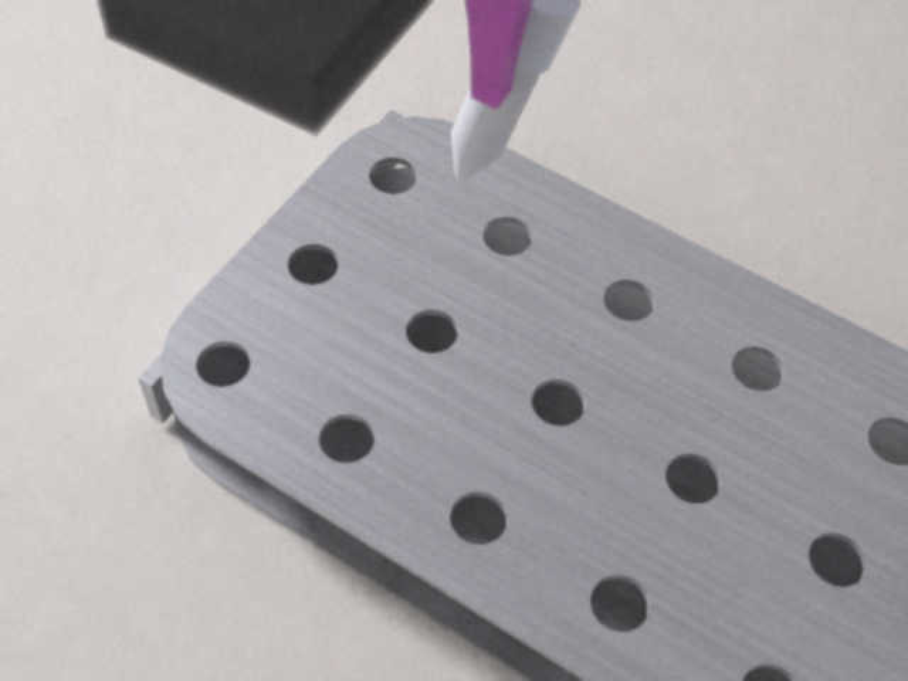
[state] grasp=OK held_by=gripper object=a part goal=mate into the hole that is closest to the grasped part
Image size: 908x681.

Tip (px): (461, 176)
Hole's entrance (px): (431, 331)
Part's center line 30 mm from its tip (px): (532, 21)
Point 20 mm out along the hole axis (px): (435, 265)
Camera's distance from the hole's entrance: 21.6 cm
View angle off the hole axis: 34 degrees
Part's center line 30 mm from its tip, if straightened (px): (473, 27)
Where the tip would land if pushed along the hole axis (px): (449, 323)
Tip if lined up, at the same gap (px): (440, 184)
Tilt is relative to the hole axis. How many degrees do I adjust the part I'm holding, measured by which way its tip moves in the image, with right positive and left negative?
15°
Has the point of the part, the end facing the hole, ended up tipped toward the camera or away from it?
Toward the camera
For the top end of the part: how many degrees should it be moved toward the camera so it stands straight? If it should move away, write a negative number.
+7°
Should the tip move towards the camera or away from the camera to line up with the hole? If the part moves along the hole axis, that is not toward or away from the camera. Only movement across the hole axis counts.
Towards
